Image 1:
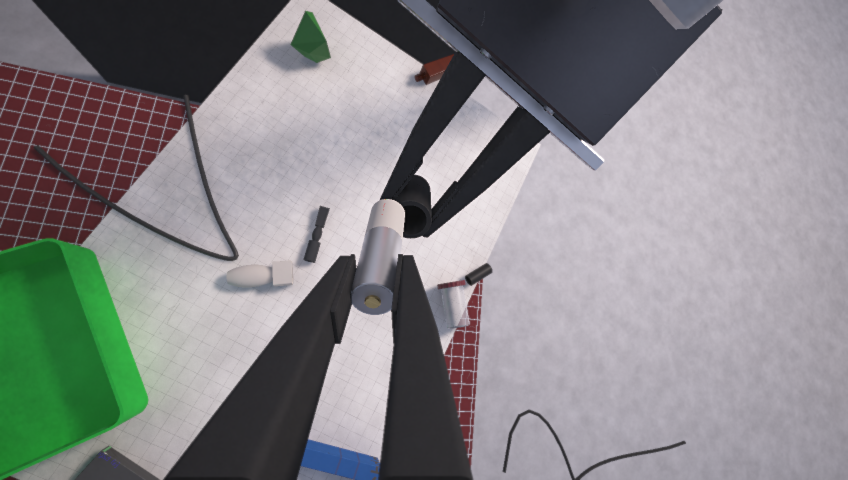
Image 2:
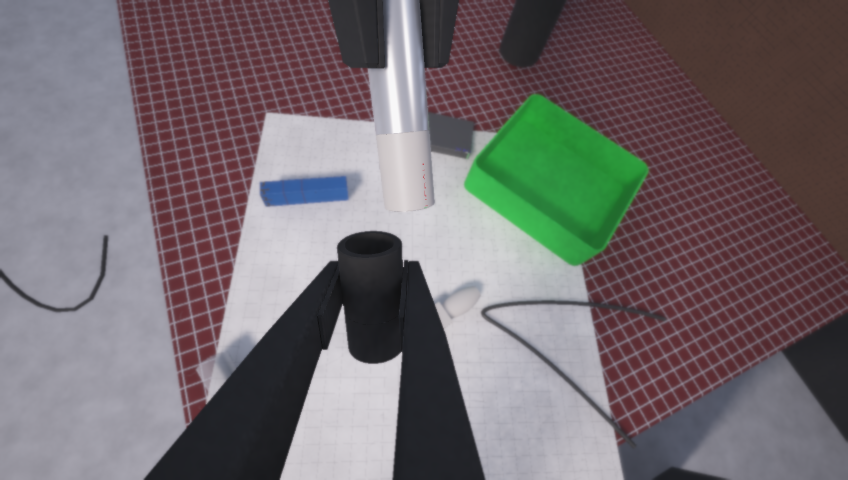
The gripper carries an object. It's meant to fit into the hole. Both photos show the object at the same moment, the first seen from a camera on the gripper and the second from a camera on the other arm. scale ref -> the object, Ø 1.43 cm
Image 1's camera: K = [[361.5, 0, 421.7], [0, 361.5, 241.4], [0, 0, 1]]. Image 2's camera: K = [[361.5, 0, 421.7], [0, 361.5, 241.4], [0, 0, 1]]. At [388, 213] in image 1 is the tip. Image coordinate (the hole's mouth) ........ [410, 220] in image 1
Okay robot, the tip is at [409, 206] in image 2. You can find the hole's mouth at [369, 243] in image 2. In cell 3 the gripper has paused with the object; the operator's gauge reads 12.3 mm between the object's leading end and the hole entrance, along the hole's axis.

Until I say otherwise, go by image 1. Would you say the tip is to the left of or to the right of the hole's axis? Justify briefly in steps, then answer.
Tip at [388, 213], hole at [410, 220]
Gap along the axis ≈ 12.3 mm
Pushed straight in, it lands at [390, 202]
Its miss has a component of 22.5 px to the left
Scale that way ≈ 2.21 px/mm
Offset = 22.5 / 2.21 = 10.2 mm
So: left
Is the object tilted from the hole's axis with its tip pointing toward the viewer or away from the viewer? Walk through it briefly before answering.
Tip at [388, 213]
50 mm back along its center line: [372, 300]
If it were straight, that would be at [372, 280]
The difference has a component of 20.8 px away from the viewer
At about 2.7 px/mm, that's 20.8 / 2.7 = 7.7 mm
Its tail end leans asin(7.7 / 50) = 9° that way, so its tip points toward the viewer
So: toward
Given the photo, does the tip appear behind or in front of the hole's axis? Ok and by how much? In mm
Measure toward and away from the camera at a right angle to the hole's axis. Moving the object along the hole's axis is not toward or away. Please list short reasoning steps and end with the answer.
Image 1: tip at [388, 213], hole at [410, 220]
Image 2: tip at [409, 206], hole at [369, 243]
Let g be the gap along the axis, d the offset away from image 1's camera, and s the offset to the right in image 1
s ≈ -10.2 mm
In image 1 it looks -2.0 mm out along the axis: 0.41 g + 0.91 d + 0.07 s = -2.0
In image 2 it looks 9.6 mm out along the axis: 0.9 g + 0.41 d - 0.13 s = 9.6
Solving: g = 12.4 mm, d = -7.0 mm
So: 7.0 mm in front
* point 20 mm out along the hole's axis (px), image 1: [408, 240]
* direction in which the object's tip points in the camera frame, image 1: [0.02, -0.60, 0.80]
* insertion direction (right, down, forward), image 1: [0.01, -0.47, 0.88]
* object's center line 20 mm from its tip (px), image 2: [402, 132]
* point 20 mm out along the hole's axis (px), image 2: [365, 178]
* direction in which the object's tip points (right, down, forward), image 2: [0.09, 0.95, 0.31]
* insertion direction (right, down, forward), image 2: [0.00, 0.90, 0.43]
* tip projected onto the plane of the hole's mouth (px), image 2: [410, 245]
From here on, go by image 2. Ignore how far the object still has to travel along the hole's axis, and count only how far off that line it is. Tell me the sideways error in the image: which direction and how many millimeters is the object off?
Right, 12.1 mm
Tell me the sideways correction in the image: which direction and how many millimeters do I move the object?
Left, 12.1 mm
